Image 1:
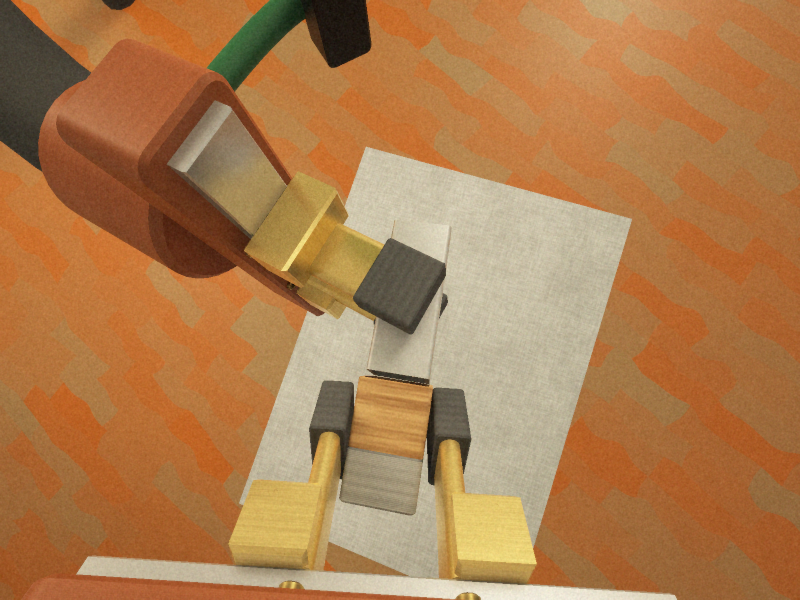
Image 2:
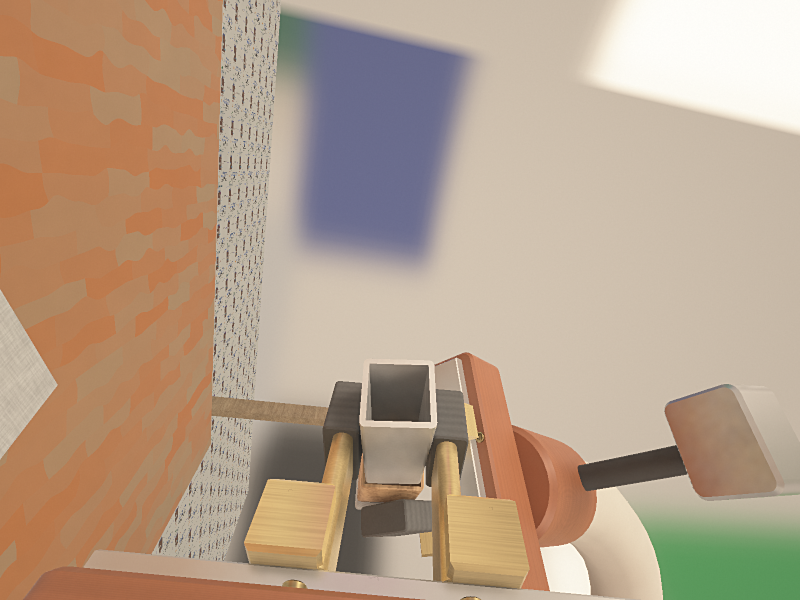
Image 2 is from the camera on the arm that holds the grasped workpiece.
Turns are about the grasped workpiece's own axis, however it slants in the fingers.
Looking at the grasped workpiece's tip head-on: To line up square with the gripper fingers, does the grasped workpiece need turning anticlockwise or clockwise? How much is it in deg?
Anticlockwise, 4°
